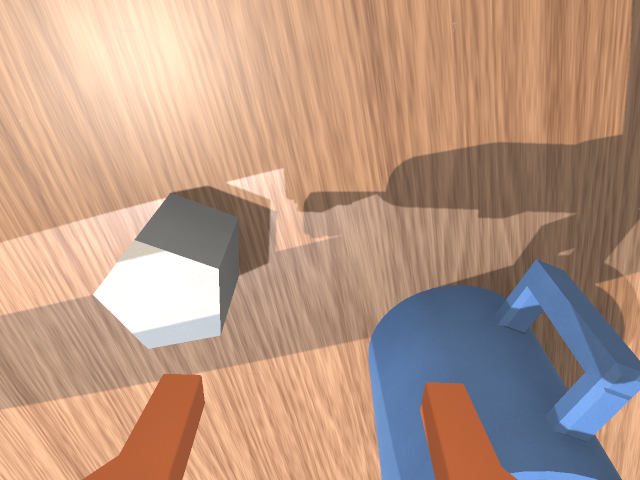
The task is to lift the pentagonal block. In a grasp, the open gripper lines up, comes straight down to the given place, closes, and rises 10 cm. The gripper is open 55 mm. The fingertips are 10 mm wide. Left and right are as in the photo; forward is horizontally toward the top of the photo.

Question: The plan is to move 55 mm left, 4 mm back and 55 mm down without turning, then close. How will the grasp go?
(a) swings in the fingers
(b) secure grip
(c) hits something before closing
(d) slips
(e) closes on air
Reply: b

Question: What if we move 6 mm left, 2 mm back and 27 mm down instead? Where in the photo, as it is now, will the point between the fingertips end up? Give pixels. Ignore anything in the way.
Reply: (294, 331)

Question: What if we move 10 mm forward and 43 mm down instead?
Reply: (316, 268)

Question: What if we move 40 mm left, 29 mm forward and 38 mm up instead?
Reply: (40, 444)

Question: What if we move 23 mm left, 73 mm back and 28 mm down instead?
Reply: (254, 477)

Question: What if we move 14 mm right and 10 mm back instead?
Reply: (367, 422)

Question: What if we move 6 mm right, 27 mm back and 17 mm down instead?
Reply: (336, 414)
